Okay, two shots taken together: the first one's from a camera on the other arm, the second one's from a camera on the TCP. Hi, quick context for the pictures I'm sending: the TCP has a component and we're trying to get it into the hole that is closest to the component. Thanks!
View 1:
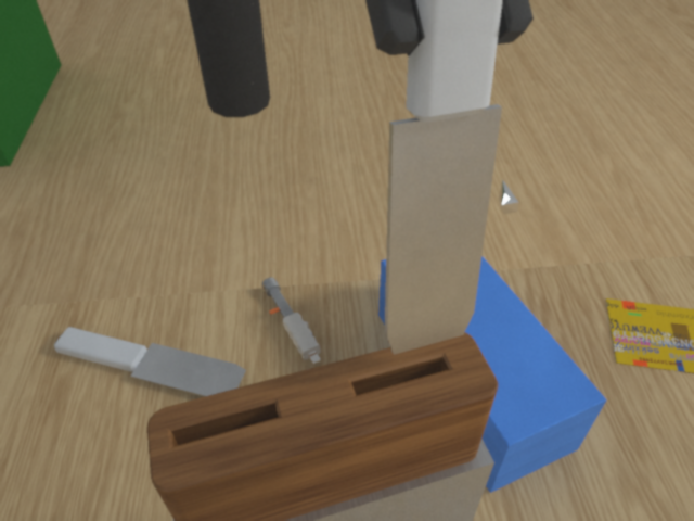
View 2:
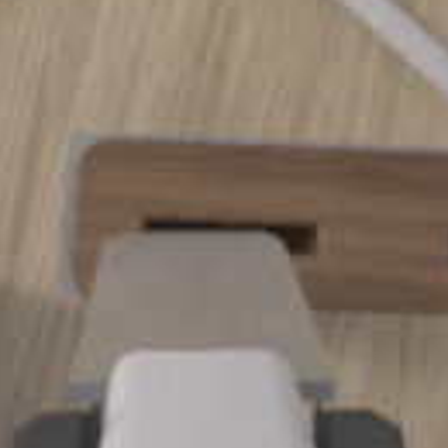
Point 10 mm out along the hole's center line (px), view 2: [238, 240]
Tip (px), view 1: [428, 343]
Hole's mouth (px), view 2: [232, 237]
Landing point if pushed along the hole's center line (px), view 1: [424, 368]
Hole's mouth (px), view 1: [400, 374]
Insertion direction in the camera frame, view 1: [0.01, 0.70, 0.72]
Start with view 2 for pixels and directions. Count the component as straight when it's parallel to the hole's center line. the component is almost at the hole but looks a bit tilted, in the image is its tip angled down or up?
its tip is angled up.
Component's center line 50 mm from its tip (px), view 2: [198, 337]
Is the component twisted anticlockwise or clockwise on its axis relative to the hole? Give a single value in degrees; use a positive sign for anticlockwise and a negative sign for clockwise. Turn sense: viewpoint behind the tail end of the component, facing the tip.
3.1
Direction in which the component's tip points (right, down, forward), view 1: [0.02, 0.82, 0.58]
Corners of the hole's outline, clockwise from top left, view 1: [350, 380], [443, 355], [449, 367], [356, 394]
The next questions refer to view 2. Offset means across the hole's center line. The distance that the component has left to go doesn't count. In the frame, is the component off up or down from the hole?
up
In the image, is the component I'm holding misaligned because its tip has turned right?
Yes
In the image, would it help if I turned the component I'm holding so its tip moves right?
No
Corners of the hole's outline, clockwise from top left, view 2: [144, 218], [320, 225], [319, 257], [142, 250]
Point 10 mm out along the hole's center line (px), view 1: [402, 354]
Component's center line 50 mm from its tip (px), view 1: [441, 185]
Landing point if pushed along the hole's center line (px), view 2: [187, 233]
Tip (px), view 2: [192, 235]
